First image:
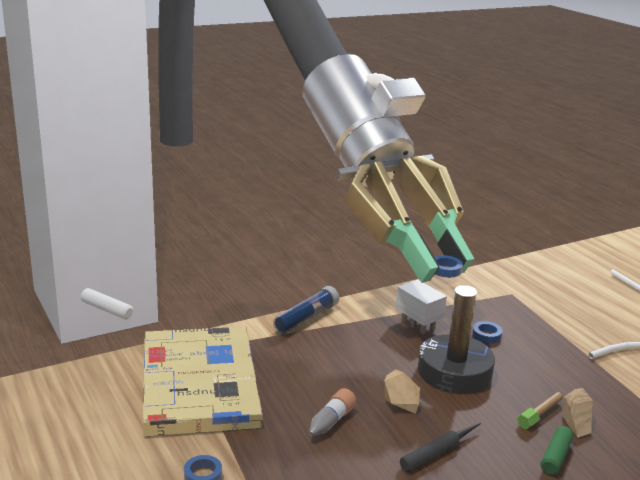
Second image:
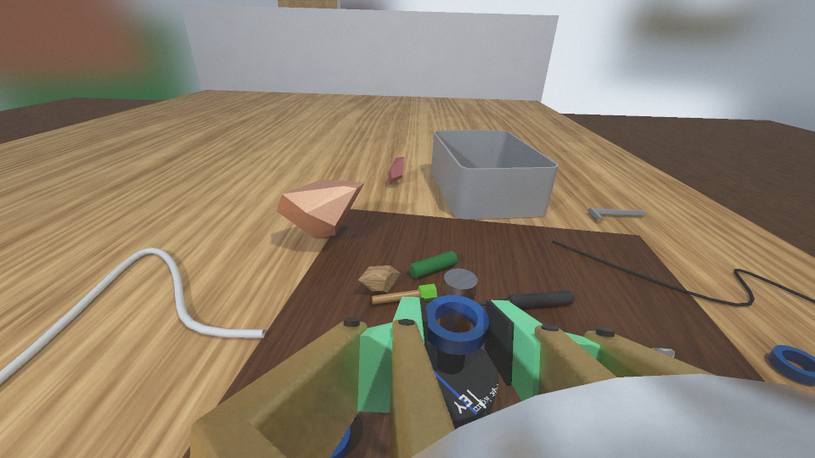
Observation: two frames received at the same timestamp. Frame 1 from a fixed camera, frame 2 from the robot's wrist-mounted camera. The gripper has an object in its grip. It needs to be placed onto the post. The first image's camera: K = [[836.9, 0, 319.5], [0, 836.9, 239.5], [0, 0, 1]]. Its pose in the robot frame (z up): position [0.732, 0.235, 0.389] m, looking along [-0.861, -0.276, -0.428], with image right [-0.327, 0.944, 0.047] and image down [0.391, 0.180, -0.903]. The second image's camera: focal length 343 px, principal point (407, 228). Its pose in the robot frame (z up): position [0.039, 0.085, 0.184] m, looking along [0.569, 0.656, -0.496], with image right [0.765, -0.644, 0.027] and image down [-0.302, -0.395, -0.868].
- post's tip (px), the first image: (465, 290)
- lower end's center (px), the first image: (445, 270)
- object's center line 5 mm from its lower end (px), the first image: (446, 265)
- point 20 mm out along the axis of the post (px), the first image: (469, 268)
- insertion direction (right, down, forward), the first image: [-0.05, 0.90, 0.43]
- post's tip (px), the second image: (460, 278)
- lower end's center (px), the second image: (454, 329)
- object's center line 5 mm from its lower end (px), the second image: (455, 320)
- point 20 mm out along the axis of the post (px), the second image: (465, 244)
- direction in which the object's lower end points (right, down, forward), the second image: [-0.03, 0.87, 0.50]
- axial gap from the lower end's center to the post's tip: 0.1 mm
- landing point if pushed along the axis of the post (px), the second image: (454, 330)
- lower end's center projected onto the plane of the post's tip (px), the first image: (445, 270)

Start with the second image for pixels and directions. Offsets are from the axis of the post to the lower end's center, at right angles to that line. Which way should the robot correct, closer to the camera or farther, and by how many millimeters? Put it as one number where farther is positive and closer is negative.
+34.9 mm

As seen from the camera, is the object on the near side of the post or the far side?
near
